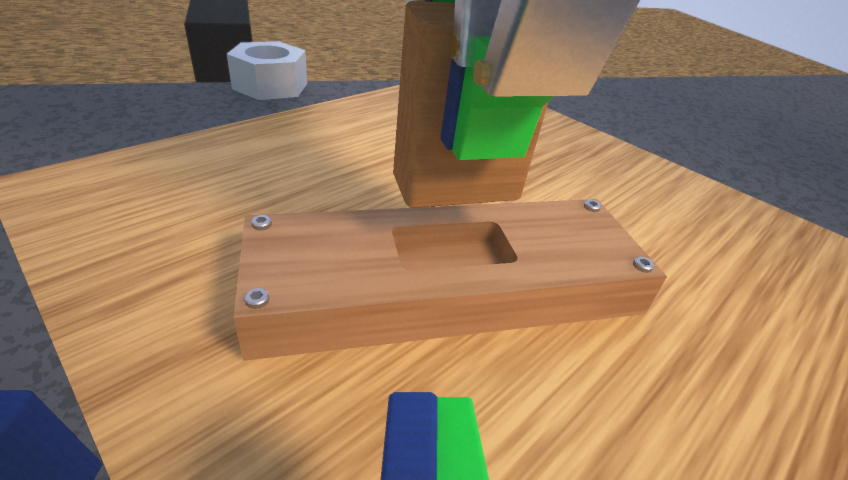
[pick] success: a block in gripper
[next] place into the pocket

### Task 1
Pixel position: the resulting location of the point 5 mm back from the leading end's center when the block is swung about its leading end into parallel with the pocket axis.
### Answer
(458, 171)

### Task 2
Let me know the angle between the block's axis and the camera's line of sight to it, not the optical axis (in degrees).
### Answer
58°

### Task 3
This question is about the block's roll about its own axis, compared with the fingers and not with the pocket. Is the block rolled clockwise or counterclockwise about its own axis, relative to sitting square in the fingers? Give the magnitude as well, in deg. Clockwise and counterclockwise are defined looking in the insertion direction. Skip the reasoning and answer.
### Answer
0°

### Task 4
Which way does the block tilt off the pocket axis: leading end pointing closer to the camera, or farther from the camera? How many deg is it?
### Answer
Farther, 1°

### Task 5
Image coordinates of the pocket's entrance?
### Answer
(453, 244)

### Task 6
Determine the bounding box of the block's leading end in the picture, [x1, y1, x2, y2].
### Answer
[393, 166, 520, 208]

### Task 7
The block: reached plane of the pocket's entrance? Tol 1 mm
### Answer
No

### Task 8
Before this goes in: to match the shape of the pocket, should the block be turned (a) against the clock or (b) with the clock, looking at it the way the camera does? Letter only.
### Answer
b

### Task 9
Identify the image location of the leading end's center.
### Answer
(456, 185)

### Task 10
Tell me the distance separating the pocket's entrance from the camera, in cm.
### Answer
15.2 cm

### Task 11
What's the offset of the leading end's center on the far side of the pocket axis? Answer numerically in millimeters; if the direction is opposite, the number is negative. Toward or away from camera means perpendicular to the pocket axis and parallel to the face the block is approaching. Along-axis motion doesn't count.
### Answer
+6.3

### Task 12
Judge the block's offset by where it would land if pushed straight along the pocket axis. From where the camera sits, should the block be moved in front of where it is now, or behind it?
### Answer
in front

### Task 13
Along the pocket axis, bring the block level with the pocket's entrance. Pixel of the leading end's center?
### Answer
(448, 231)

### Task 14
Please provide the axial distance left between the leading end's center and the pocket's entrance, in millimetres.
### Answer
18.0 mm
